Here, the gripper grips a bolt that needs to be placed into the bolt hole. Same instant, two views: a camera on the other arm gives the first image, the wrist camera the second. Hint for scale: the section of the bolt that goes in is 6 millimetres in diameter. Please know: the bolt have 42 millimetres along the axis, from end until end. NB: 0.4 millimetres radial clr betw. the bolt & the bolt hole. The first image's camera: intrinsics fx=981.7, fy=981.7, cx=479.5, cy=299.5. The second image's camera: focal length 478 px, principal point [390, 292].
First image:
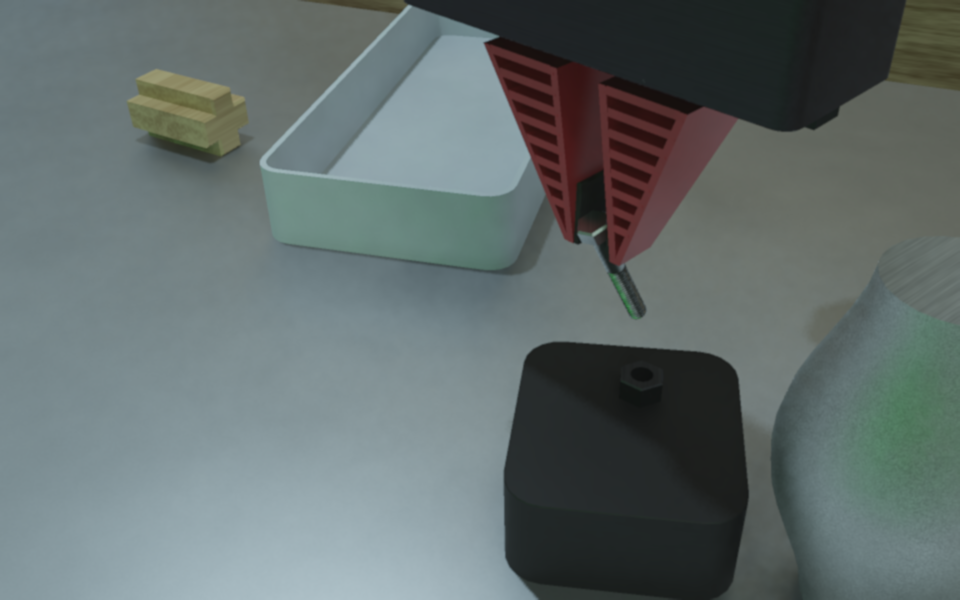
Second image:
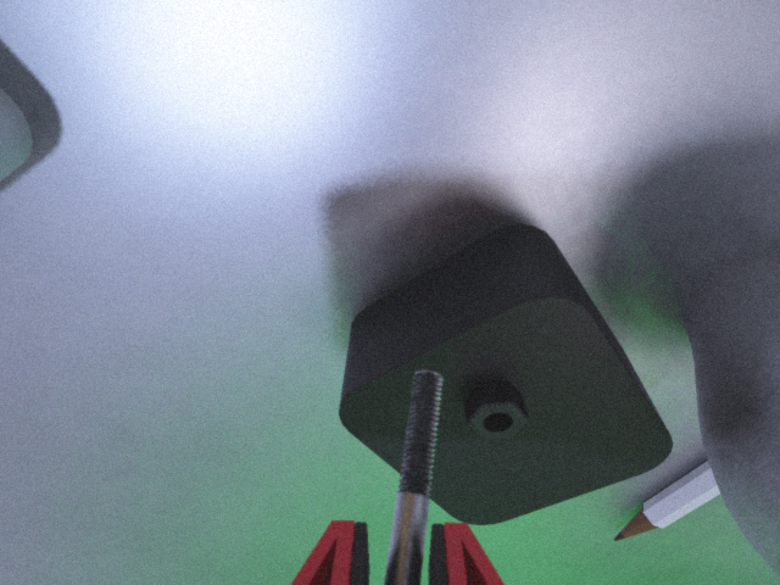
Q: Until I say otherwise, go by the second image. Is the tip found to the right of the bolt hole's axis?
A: no

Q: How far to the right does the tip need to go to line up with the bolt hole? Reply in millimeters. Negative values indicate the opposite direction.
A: 13

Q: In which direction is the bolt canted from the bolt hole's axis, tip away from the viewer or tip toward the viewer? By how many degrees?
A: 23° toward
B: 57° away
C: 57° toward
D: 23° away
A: A

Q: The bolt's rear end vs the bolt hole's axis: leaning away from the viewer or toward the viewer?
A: away

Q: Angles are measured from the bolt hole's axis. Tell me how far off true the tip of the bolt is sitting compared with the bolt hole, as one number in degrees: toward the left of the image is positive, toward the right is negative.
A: -12°

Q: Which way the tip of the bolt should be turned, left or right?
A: It should be turned to the left.

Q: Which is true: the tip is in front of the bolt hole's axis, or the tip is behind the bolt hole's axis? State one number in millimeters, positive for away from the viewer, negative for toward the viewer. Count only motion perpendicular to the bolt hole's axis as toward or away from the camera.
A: -21
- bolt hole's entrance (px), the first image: [641, 374]
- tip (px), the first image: [638, 312]
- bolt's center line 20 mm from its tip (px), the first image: [617, 271]
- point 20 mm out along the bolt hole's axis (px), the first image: [646, 320]
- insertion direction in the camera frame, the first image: [0.03, 0.81, 0.58]
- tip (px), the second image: [428, 375]
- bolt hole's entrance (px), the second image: [497, 422]
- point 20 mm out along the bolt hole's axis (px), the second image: [514, 505]
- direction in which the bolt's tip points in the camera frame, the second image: [0.16, -0.85, 0.50]
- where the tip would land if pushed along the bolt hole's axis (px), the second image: [427, 360]
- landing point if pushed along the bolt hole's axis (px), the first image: [637, 322]

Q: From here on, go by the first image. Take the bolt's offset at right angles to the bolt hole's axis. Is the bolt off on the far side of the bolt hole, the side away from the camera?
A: Yes

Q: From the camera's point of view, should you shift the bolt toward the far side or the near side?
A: The near side
